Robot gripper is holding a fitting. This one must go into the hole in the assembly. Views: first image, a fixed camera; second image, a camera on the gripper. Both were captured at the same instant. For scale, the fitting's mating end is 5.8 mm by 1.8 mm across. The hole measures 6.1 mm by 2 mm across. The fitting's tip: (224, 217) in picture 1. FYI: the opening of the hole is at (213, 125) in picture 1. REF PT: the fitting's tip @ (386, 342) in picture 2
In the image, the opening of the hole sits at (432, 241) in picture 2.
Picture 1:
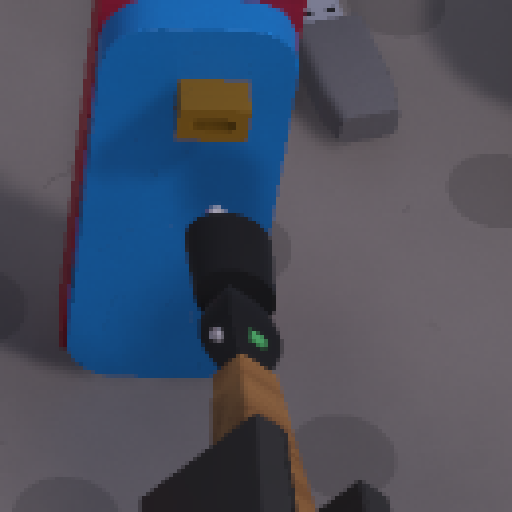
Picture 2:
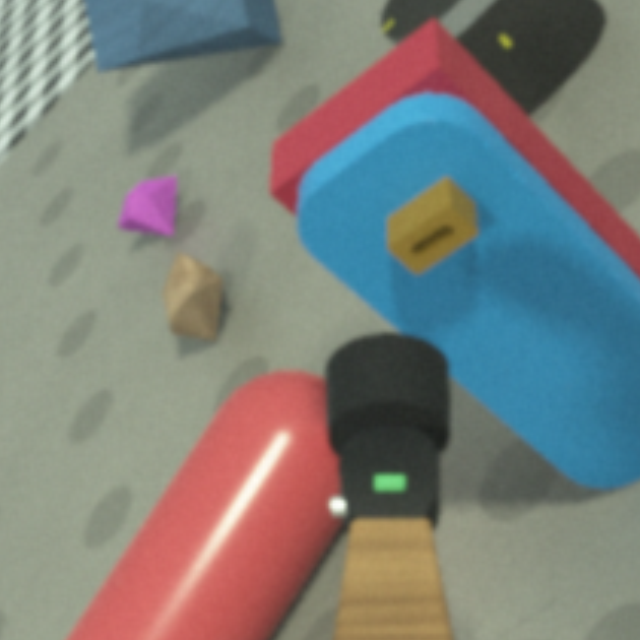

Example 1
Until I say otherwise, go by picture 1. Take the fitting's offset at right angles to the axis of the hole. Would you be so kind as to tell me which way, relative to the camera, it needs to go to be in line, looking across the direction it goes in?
Away from the camera
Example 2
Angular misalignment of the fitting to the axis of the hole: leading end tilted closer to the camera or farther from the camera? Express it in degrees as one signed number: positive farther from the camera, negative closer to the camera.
3
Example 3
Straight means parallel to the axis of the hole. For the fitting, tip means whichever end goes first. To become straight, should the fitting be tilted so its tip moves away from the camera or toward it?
It should be tilted so its tip moves toward the camera.
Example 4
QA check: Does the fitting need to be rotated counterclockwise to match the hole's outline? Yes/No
Yes
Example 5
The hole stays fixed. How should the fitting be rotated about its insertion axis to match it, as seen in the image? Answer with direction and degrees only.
counterclockwise 40 degrees
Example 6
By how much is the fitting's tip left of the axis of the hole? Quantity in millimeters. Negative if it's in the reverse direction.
-1.0
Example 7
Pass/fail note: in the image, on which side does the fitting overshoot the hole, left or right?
Right
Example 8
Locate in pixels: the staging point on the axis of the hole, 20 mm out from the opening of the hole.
(218, 234)
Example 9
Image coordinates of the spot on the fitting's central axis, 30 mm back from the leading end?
(245, 382)
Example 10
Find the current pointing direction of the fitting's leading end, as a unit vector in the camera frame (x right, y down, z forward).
[-0.02, -0.81, 0.59]
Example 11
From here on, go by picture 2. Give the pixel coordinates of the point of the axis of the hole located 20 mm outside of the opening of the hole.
(440, 352)
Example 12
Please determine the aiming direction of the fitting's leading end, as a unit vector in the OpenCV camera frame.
[0.00, -0.64, 0.77]
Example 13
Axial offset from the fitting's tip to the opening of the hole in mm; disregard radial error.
25.4 mm
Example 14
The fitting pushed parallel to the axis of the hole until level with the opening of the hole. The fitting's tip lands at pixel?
(382, 197)
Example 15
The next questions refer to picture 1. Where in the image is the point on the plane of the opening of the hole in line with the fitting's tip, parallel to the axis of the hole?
(218, 78)
